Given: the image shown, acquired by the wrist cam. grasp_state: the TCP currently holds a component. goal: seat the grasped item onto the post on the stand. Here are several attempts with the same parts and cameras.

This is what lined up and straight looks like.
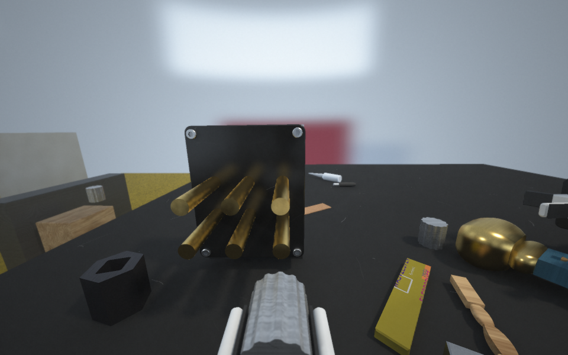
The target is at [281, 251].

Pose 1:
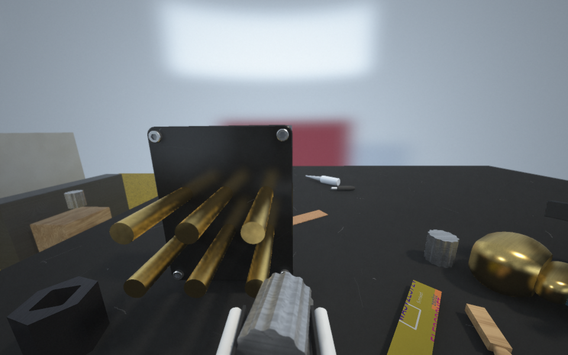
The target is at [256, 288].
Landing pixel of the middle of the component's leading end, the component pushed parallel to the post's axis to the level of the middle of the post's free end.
[286, 288]

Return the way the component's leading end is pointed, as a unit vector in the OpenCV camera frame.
[0.19, -0.13, 0.97]

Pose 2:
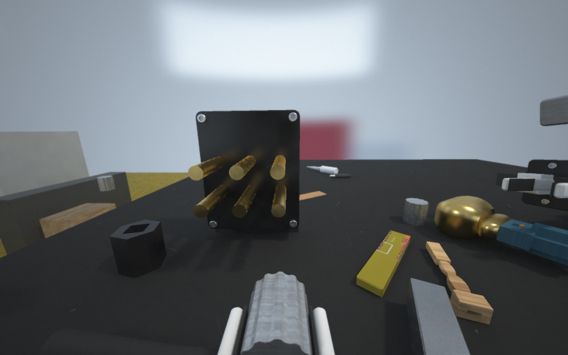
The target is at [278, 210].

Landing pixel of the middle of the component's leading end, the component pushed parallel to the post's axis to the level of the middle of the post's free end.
[282, 227]

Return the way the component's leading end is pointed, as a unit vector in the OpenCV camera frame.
[0.01, -0.24, 0.97]

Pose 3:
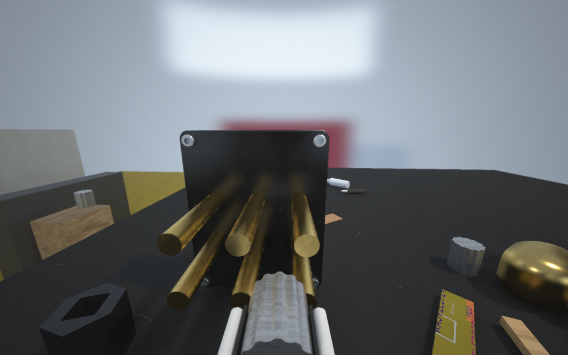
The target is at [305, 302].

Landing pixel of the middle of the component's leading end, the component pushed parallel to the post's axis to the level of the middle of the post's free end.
[278, 294]

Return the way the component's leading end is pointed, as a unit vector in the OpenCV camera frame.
[0.00, -0.23, 0.97]

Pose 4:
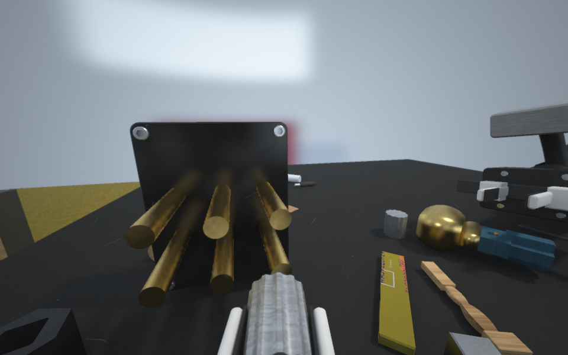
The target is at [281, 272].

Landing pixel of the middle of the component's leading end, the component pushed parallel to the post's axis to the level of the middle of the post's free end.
[271, 274]

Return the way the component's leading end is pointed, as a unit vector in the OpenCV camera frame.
[-0.04, -0.37, 0.93]

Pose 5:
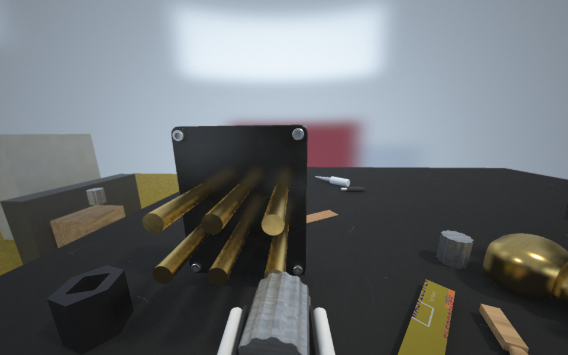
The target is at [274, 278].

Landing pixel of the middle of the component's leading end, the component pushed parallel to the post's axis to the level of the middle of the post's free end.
[284, 278]

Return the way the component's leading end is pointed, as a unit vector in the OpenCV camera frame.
[0.11, -0.22, 0.97]

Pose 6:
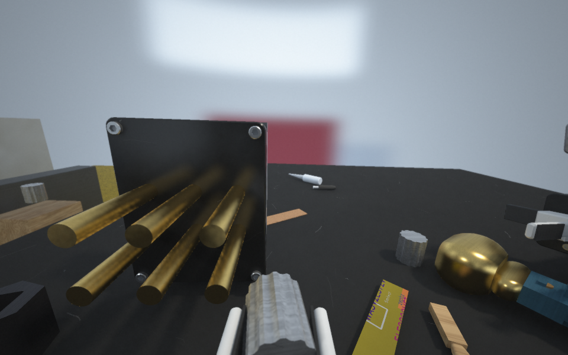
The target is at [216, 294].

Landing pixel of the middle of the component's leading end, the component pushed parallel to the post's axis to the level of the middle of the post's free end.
[273, 292]

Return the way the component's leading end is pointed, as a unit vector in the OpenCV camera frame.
[-0.13, -0.23, 0.96]

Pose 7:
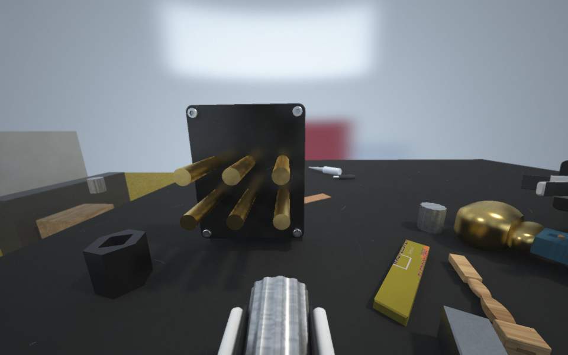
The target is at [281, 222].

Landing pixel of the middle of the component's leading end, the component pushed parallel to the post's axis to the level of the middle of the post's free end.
[281, 240]

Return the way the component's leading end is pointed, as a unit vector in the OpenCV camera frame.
[0.03, -0.59, 0.81]
